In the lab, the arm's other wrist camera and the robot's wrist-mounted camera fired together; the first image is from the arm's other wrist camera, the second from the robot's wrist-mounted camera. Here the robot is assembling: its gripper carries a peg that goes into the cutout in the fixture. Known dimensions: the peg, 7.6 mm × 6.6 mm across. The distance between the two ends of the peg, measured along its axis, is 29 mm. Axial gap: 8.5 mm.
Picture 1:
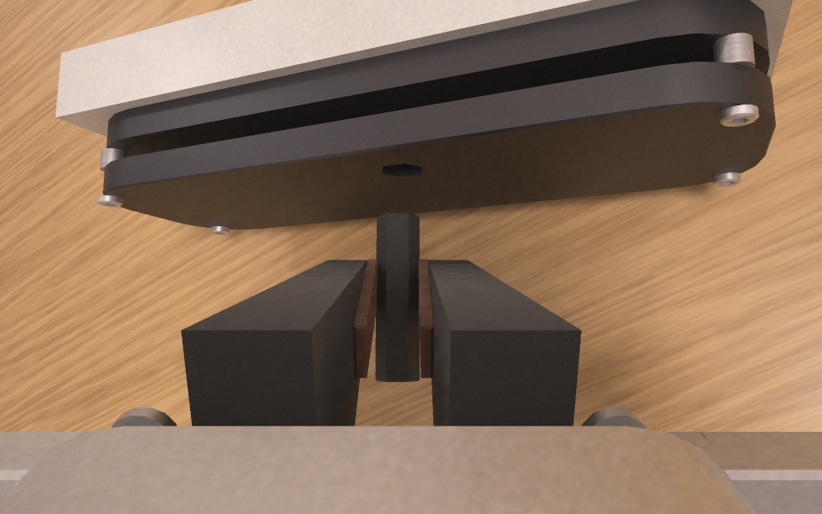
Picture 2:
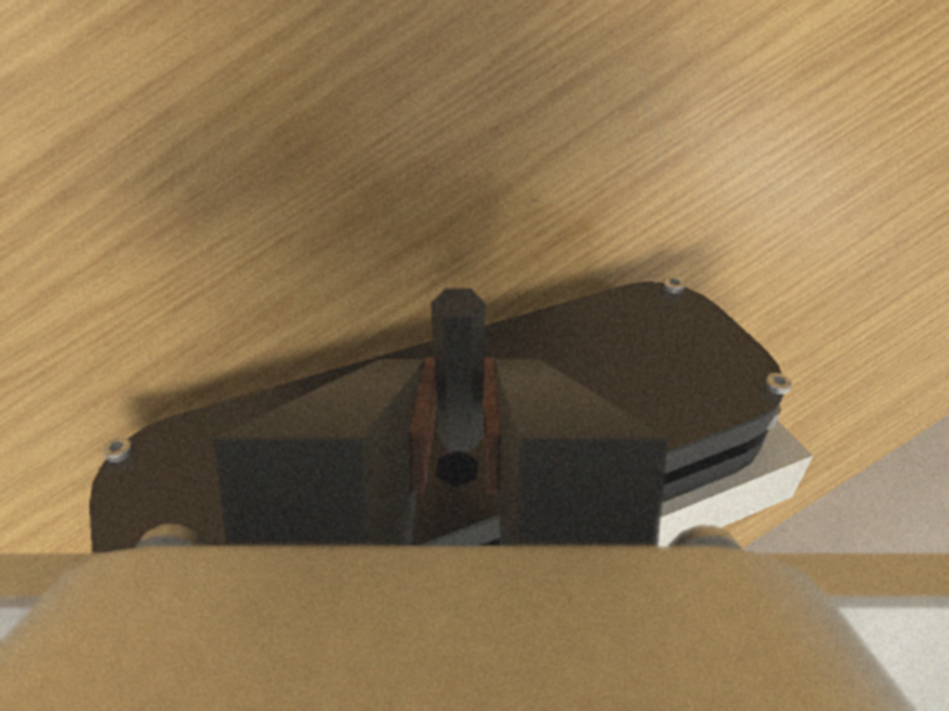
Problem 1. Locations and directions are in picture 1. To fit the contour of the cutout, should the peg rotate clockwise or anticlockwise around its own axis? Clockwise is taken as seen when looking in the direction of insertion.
Anticlockwise

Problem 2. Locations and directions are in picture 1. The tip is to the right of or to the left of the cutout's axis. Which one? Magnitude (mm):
Left, 1 mm

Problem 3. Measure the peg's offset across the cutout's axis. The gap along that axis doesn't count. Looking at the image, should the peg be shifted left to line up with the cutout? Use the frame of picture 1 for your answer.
No
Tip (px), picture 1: [398, 216]
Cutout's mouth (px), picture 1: [402, 170]
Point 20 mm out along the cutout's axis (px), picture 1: [402, 280]
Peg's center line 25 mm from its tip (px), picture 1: [397, 358]
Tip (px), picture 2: [460, 436]
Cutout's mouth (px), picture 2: [457, 468]
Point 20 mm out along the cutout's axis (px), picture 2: [454, 388]
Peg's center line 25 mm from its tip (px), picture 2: [458, 322]
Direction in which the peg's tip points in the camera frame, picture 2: [0.00, 0.73, 0.68]
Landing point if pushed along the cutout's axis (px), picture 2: [461, 468]
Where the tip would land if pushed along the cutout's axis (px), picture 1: [398, 170]

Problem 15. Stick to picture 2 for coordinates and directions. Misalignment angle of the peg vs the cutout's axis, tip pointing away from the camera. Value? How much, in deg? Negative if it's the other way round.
0
